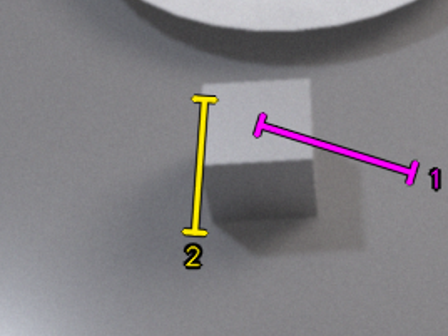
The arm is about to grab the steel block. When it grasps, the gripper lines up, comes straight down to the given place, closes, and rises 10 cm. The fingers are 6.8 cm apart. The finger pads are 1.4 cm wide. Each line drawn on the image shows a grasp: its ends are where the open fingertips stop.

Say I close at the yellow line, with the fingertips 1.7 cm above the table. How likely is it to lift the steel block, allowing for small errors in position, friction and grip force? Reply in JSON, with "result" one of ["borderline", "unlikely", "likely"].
{"result": "likely"}
